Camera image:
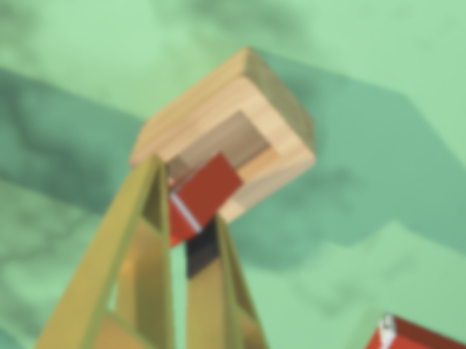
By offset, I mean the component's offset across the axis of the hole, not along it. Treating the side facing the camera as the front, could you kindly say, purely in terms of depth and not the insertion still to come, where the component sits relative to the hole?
Behind it
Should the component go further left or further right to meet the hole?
right
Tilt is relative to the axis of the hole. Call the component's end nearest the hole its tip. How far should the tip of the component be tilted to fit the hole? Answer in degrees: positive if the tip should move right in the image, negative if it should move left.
-19°
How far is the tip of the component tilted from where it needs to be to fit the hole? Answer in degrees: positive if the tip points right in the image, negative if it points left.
+19°
